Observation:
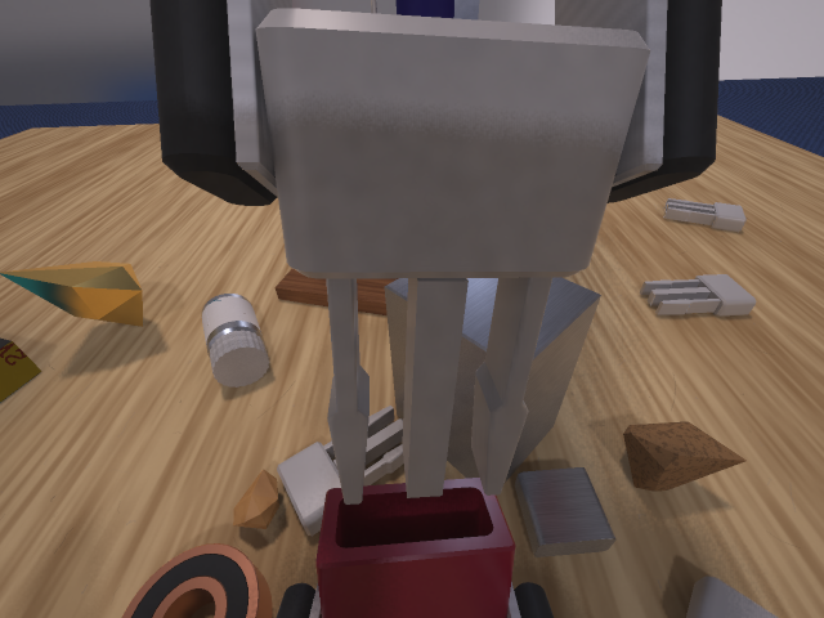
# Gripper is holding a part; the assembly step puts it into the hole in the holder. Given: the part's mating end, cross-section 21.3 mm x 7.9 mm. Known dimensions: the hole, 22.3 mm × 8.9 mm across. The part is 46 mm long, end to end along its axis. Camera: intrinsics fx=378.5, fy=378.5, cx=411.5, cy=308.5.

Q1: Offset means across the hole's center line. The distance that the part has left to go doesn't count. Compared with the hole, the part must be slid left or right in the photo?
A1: Left
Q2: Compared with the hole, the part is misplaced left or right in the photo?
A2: Right
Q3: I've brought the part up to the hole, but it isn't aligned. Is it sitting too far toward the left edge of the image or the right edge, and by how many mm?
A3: The right edge, 1 mm
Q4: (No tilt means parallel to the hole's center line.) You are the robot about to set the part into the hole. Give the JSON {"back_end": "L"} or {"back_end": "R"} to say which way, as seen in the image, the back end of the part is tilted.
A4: {"back_end": "R"}
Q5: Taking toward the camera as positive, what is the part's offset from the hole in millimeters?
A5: 3 mm
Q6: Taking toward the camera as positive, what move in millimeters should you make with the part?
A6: -3 mm
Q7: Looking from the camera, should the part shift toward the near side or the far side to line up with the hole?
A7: Far side
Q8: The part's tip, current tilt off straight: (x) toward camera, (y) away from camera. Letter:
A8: y
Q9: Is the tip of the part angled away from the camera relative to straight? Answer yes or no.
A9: yes
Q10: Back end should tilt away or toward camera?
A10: away
